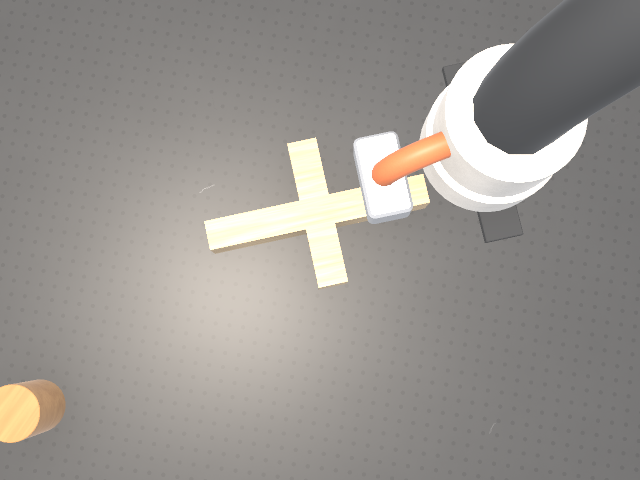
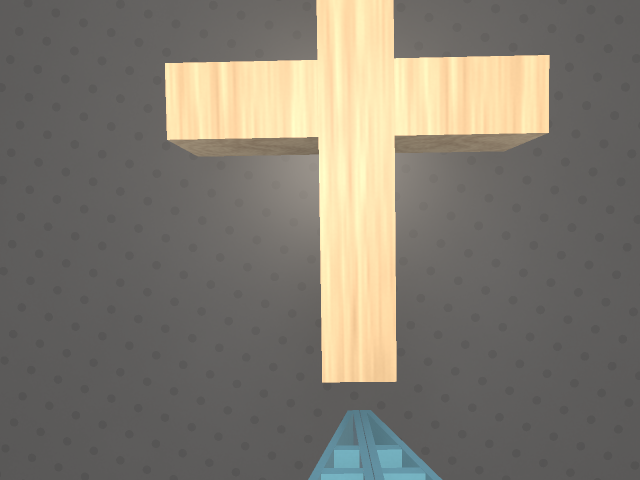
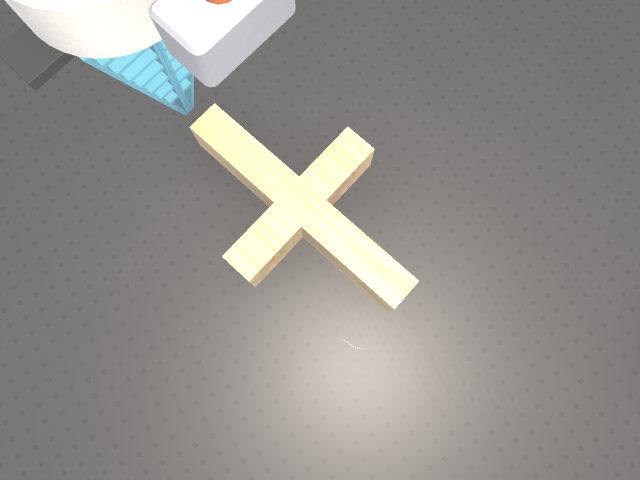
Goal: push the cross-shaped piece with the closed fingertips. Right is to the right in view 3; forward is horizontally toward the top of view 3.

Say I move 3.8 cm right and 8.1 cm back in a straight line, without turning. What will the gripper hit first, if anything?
The cross-shaped piece
